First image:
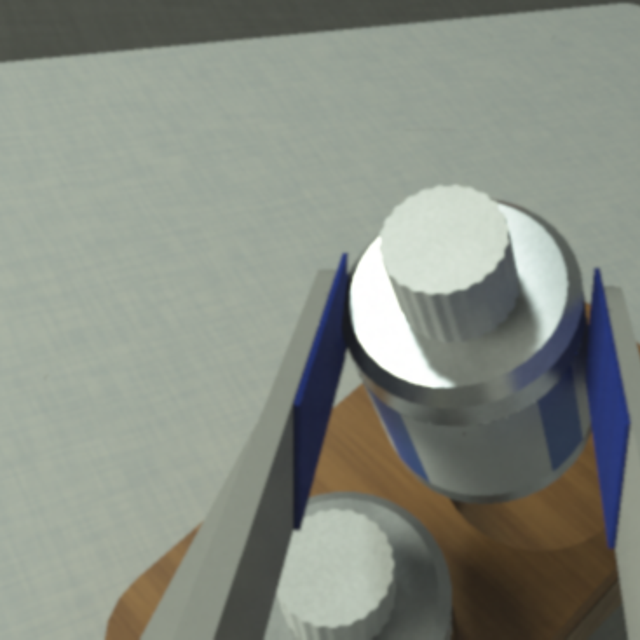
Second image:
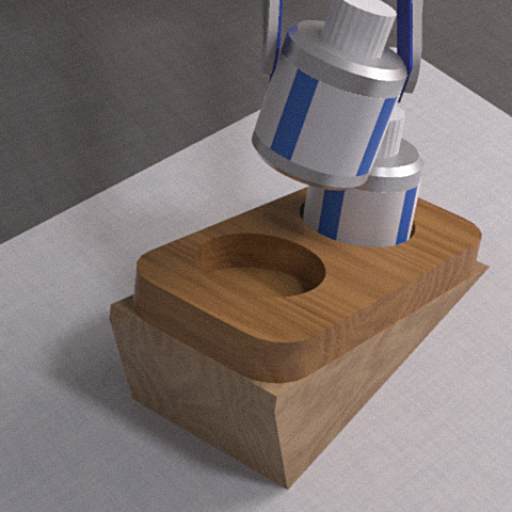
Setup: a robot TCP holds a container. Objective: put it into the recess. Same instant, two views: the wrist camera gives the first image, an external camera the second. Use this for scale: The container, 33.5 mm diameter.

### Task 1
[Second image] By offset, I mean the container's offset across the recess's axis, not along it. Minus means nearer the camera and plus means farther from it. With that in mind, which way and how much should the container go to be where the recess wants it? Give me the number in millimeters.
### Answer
-7.1 mm
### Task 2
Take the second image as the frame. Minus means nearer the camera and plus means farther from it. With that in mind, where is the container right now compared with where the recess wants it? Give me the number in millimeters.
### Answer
+7.1 mm
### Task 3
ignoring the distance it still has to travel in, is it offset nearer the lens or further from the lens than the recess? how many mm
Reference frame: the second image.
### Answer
further from the lens, 7.1 mm
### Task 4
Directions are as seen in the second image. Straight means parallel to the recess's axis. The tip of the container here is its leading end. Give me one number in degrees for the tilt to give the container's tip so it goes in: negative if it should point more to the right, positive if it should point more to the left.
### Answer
-10°
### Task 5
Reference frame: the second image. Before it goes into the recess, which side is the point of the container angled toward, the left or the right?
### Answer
It's angled toward the left.
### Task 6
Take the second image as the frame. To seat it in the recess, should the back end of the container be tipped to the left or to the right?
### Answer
left
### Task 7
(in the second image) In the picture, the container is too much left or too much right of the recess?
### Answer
Too much right
